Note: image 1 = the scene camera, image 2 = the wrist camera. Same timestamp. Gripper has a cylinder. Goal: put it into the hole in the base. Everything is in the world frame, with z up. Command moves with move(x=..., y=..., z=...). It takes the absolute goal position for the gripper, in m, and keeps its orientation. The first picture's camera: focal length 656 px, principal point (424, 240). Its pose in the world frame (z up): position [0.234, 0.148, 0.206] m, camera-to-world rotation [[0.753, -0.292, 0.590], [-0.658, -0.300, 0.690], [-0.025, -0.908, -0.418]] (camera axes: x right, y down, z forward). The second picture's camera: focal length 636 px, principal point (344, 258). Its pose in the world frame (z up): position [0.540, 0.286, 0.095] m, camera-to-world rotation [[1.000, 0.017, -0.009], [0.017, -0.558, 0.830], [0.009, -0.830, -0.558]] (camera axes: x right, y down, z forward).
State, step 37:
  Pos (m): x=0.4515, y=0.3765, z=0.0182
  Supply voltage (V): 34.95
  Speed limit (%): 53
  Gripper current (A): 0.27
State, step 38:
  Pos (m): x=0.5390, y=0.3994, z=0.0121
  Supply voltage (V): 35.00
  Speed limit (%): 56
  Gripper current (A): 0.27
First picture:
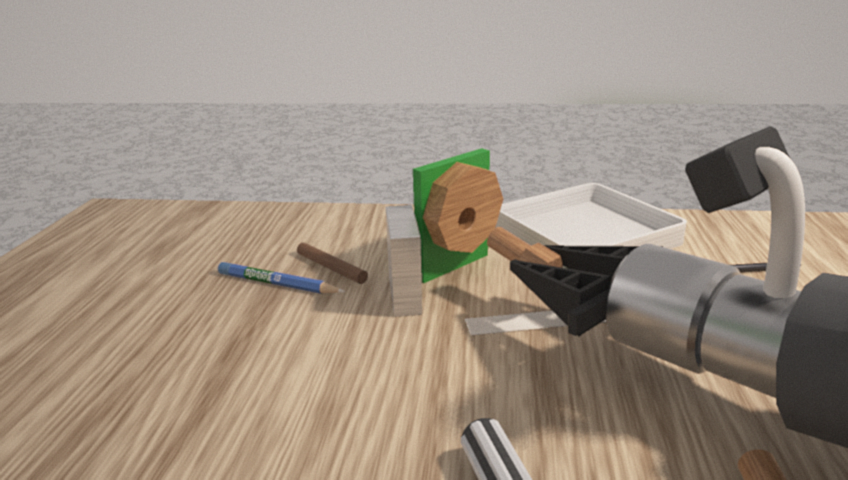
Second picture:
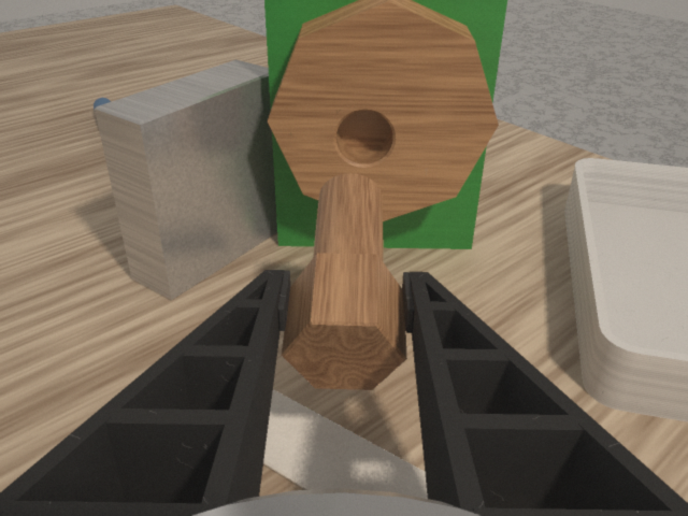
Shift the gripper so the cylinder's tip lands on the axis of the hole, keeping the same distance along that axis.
move(x=0.5428, y=0.3994, z=0.0150)

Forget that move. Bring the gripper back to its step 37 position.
move(x=0.4515, y=0.3765, z=0.0182)
